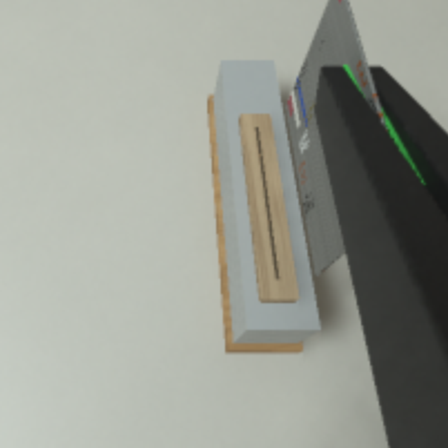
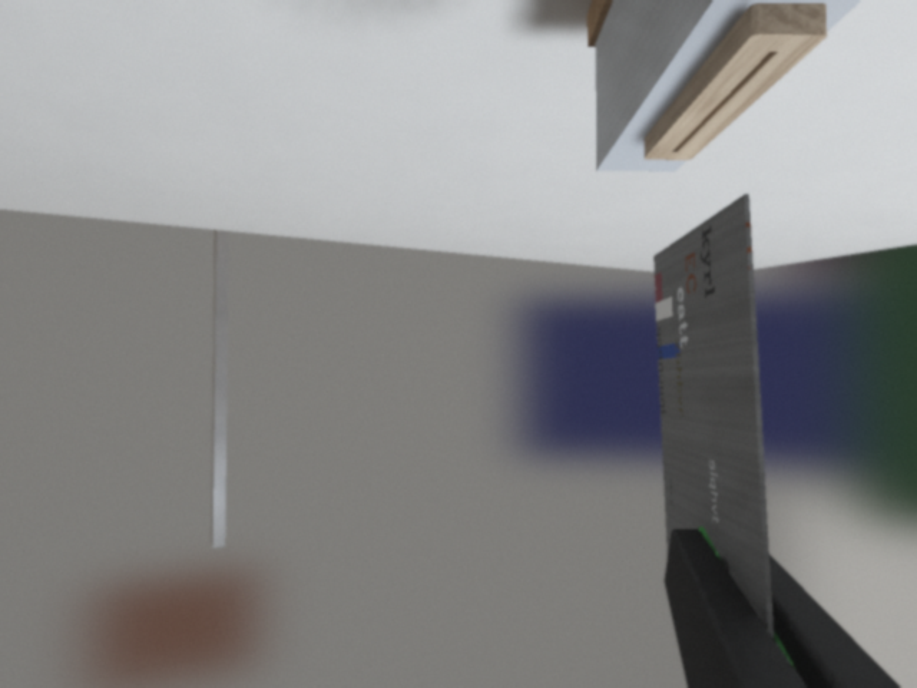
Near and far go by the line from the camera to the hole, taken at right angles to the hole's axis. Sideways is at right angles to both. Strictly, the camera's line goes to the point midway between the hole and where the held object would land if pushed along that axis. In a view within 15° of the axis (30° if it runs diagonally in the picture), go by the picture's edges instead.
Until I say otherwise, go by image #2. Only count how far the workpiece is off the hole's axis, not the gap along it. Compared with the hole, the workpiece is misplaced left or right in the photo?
Left
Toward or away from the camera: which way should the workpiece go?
Away from the camera
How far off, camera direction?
5.9 mm too close to the camera.
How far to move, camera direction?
5.9 mm away from the camera.
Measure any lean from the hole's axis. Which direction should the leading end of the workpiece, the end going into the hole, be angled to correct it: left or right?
right
